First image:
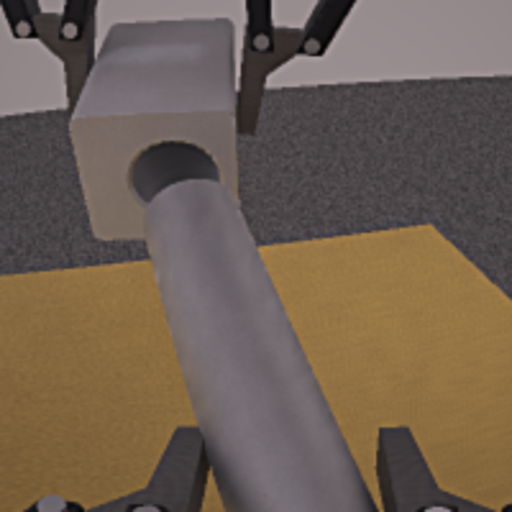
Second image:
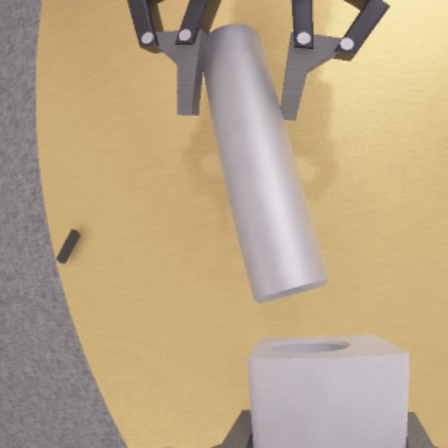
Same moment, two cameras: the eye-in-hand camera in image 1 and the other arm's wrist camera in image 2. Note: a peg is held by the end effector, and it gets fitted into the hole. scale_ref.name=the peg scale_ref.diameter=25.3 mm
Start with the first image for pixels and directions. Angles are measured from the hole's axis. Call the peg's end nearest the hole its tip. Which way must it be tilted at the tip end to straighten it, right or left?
right

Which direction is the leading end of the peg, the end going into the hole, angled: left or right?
left

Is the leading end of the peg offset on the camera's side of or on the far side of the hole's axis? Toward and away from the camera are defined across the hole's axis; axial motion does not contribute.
Camera's side

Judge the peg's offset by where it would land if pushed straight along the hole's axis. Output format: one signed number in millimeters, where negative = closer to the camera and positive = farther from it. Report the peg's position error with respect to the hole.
-2.5
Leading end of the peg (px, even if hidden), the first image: [189, 214]
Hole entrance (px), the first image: [175, 181]
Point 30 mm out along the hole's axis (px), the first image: [167, 254]
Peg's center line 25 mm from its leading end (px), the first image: [213, 283]
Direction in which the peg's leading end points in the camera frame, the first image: [-0.33, -0.61, 0.72]
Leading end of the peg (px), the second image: [292, 294]
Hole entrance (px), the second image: [308, 345]
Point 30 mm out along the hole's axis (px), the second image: [307, 254]
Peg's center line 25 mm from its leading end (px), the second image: [272, 221]
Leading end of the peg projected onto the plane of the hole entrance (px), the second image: [293, 346]
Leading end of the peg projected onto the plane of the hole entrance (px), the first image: [192, 175]
